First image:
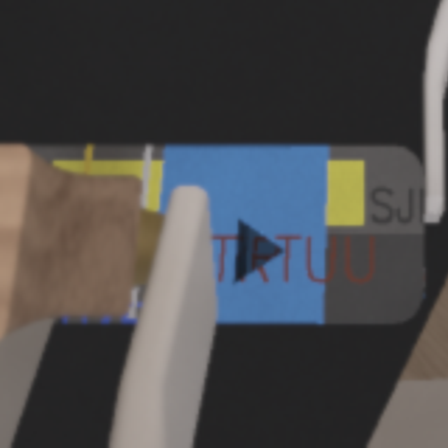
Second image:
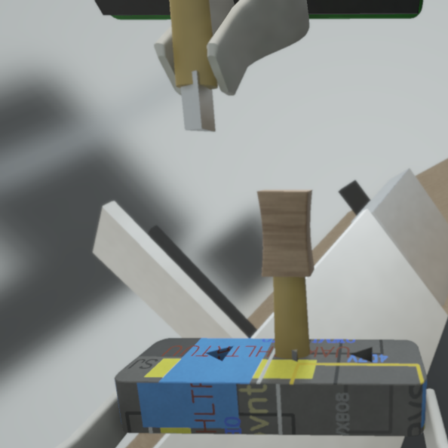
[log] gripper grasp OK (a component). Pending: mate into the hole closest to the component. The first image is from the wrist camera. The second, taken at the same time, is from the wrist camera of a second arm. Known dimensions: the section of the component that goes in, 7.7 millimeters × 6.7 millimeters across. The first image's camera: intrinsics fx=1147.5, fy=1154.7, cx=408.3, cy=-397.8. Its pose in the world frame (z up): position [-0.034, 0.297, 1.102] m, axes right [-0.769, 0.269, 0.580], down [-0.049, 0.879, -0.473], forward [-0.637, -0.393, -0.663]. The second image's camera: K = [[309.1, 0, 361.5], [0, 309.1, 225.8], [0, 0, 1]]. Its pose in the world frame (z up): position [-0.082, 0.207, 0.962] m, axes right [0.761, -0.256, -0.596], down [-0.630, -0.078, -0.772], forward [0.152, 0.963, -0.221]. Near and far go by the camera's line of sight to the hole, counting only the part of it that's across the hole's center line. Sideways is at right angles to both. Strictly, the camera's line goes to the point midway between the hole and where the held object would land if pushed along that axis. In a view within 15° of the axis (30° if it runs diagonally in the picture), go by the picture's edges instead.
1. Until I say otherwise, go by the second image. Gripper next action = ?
It's lined up and straight, so slide it straight in.
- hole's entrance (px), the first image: (252, 250)
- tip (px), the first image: (152, 247)
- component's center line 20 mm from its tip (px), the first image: (97, 246)
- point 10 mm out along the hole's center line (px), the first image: (242, 250)
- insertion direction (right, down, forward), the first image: [0.02, 0.49, 0.87]
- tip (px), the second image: (200, 130)
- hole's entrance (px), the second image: (220, 353)
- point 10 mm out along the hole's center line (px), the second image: (218, 323)
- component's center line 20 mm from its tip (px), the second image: (193, 50)
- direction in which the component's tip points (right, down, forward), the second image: [0.00, 0.98, 0.18]
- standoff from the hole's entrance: 66.6 mm
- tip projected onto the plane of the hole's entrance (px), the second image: (220, 353)
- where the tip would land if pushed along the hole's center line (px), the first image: (252, 249)
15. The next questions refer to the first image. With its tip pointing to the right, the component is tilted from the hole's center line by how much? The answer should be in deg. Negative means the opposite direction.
0
